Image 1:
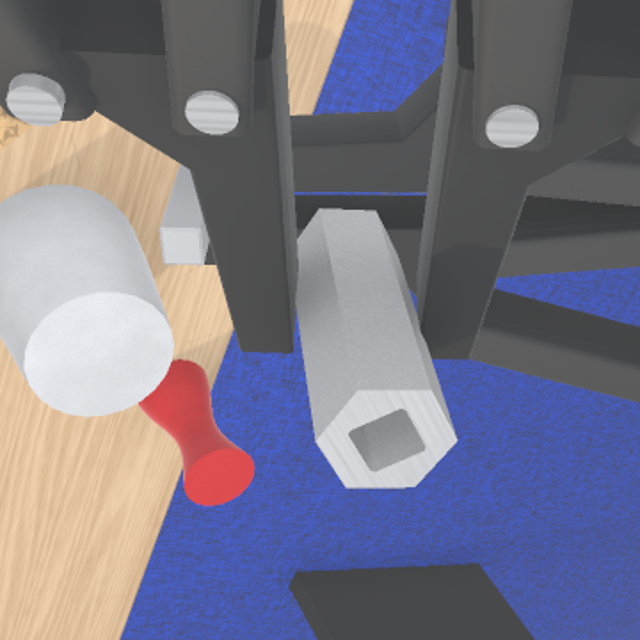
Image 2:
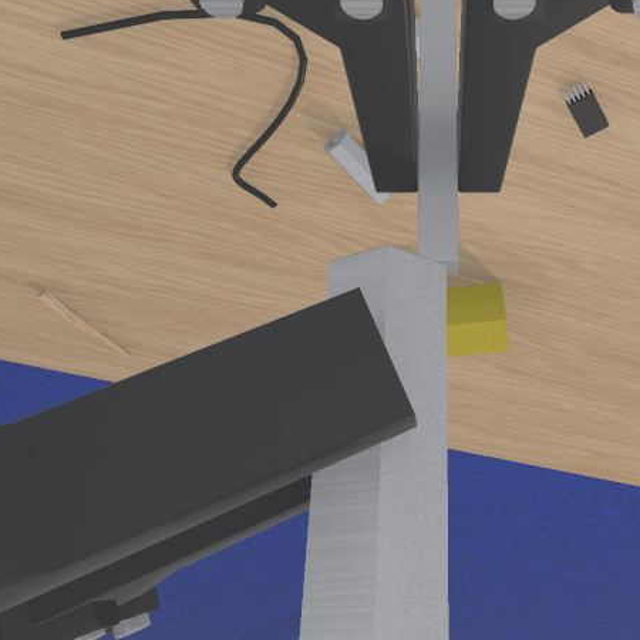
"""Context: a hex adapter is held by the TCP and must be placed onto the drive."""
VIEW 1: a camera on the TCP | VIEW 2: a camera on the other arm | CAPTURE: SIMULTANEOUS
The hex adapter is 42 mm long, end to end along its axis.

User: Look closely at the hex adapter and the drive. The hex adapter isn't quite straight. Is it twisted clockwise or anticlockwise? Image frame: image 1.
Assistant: anticlockwise

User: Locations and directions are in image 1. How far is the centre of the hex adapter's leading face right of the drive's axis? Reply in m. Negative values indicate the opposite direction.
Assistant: 0.023

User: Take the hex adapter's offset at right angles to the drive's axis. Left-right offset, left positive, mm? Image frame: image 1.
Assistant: -23 mm

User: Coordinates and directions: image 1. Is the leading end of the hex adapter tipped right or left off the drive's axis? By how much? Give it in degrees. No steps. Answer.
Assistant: 7° left

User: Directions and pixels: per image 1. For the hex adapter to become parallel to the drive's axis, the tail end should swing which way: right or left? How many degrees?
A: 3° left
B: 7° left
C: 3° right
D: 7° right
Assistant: B

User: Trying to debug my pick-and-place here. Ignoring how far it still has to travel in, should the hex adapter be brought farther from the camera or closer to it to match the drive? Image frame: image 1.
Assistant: Farther
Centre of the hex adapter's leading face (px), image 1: (343, 253)
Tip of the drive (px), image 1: (181, 247)
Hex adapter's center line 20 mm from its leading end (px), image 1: (361, 330)
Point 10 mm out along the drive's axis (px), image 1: (172, 281)
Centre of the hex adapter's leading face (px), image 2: (387, 277)
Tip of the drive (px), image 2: (438, 268)
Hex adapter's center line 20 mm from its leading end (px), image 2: (381, 439)
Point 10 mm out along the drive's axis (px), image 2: (438, 329)
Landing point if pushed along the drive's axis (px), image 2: (389, 192)
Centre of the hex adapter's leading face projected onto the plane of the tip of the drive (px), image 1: (343, 216)

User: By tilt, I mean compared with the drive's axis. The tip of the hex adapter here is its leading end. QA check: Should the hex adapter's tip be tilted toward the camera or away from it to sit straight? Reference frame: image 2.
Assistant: The tip should be tilted 7° toward the camera.

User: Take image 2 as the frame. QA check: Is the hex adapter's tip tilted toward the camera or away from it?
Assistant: The tip is tilted 7° away from the camera.
